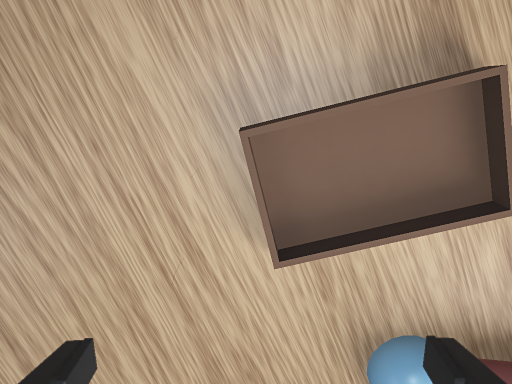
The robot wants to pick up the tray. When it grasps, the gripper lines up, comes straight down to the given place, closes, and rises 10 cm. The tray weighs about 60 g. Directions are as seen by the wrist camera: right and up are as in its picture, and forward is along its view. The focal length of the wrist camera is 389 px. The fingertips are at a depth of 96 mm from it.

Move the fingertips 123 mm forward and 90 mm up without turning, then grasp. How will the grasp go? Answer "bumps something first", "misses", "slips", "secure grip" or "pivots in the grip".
bumps something first

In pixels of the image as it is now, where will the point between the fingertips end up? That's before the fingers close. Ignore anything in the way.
(257, 102)

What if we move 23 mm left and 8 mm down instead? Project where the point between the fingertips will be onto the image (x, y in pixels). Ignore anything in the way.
(167, 383)

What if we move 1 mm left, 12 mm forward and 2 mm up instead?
(256, 324)

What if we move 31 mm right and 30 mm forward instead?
(353, 313)

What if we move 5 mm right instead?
(281, 351)
